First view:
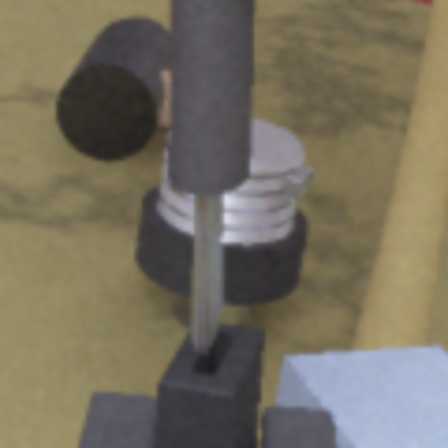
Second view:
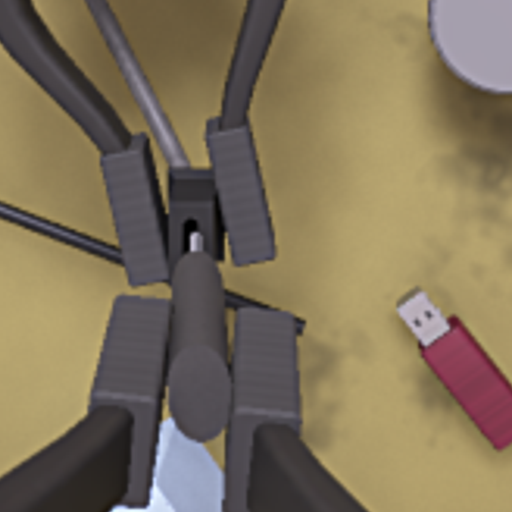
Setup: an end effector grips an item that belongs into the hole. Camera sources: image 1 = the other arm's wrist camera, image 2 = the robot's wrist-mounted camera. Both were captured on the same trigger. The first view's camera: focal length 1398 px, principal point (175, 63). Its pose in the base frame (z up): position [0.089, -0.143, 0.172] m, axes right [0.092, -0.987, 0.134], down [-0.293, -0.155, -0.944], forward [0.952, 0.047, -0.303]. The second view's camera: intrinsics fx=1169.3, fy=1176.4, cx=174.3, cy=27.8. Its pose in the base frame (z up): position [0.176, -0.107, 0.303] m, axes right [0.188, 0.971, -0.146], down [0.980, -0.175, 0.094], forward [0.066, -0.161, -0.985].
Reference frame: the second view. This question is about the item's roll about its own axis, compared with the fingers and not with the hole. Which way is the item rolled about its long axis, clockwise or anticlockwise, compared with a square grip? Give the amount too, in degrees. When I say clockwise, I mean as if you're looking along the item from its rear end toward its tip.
9° anticlockwise
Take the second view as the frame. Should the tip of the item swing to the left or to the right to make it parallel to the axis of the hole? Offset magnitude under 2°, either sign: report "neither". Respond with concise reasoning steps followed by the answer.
Tip at (197, 254)
50 mm back along its center line: (198, 360)
If it were straight, that would be at (184, 354)
The difference has a component of 15.6 px to the right
At about 7.1 px/mm, that's 15.6 / 7.1 = 2.2 mm
Its rear end leans asin(2.2 / 50) = 3° that way, so its tip points to the left
Final answer: Right
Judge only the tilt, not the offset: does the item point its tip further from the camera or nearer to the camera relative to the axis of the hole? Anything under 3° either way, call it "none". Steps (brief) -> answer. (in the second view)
If it were straight, the item would be seen about 16° from end-on
It's seen about 17° from end-on
Its rear end leans 17 - 16 = 1° further from the camera, so its tip points nearer to the camera
Final answer: none
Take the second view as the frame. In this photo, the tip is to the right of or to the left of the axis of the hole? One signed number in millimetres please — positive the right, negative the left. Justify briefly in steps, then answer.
Tip at (197, 254), hole at (191, 246)
Gap along the axis ≈ 0.8 mm
Pushed straight in, it lands at (197, 252)
Its miss has a component of 7.3 px to the right
Scale that way ≈ 5.43 px/mm
Offset = 7.3 / 5.43 = 1.3 mm
Final answer: 1.3
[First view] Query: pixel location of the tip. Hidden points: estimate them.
(206, 339)
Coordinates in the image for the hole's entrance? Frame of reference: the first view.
(213, 353)
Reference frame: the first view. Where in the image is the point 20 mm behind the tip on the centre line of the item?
(209, 172)
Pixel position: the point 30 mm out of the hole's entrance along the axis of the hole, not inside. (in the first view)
(229, 99)
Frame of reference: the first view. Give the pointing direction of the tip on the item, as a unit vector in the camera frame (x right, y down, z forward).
[-0.01, 0.97, 0.26]
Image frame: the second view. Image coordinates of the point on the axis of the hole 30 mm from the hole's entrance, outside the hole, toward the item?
(183, 298)
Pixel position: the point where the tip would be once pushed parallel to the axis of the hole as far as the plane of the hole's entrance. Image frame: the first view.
(206, 346)
